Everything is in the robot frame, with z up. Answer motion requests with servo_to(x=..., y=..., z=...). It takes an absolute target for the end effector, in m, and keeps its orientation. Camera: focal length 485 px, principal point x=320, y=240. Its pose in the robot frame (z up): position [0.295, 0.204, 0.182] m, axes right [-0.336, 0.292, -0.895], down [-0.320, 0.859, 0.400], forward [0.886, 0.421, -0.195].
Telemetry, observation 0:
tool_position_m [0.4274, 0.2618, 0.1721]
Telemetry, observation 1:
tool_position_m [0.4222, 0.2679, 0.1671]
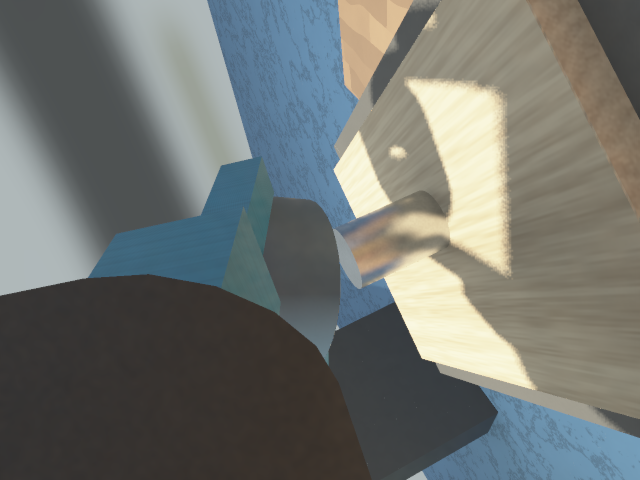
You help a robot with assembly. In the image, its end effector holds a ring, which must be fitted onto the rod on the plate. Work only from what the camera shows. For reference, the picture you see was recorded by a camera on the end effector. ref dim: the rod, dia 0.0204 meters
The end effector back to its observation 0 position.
servo_to(x=0.4274, y=0.2618, z=0.1721)
